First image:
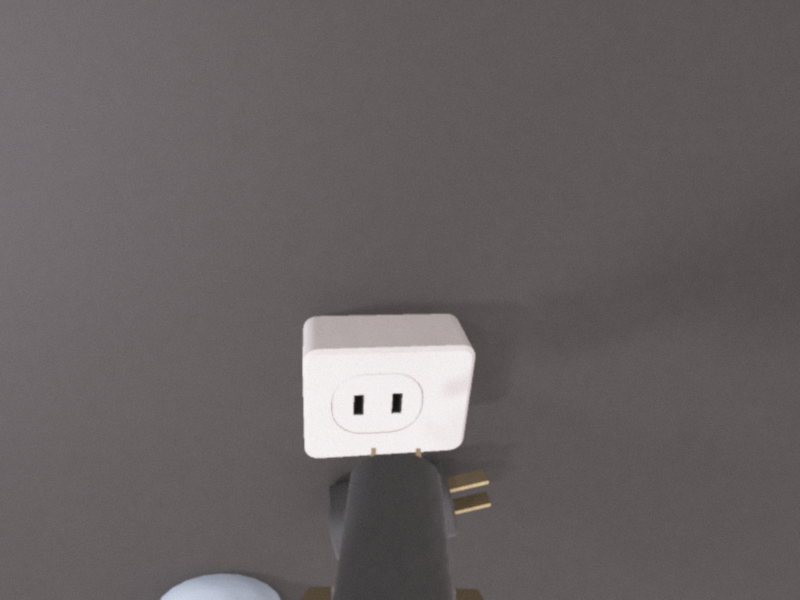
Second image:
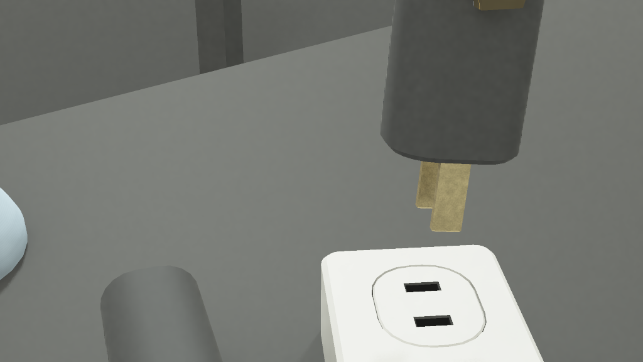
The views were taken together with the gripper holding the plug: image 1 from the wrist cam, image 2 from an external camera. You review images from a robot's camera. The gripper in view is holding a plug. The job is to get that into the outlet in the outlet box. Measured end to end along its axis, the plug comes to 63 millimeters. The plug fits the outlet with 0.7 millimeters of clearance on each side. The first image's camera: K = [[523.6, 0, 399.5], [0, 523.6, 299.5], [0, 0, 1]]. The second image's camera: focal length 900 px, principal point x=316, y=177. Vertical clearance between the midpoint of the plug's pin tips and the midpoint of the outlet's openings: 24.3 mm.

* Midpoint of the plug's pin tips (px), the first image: x=395, y=456
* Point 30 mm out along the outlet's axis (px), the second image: x=436, y=190
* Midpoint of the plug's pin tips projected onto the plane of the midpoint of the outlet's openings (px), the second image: x=429, y=309
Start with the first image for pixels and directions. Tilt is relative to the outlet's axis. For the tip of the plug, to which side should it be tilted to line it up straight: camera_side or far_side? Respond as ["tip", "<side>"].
["tip", "camera_side"]
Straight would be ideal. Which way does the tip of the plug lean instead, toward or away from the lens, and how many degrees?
Away from the lens, 7.4°
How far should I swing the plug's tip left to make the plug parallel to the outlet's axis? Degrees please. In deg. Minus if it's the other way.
8.0
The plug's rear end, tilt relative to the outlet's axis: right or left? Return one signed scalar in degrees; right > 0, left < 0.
-8.0
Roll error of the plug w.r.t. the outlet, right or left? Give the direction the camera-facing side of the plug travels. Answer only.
Left
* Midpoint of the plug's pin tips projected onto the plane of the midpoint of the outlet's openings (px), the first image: x=385, y=403
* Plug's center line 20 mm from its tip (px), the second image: x=449, y=129
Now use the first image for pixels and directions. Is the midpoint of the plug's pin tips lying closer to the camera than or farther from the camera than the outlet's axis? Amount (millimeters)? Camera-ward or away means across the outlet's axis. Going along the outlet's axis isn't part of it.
0.5 mm farther
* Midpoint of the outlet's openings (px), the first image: x=377, y=404
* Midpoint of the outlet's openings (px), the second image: x=427, y=303
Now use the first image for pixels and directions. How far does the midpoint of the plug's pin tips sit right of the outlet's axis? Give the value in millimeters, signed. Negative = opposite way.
2.3
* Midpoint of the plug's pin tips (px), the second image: x=437, y=219
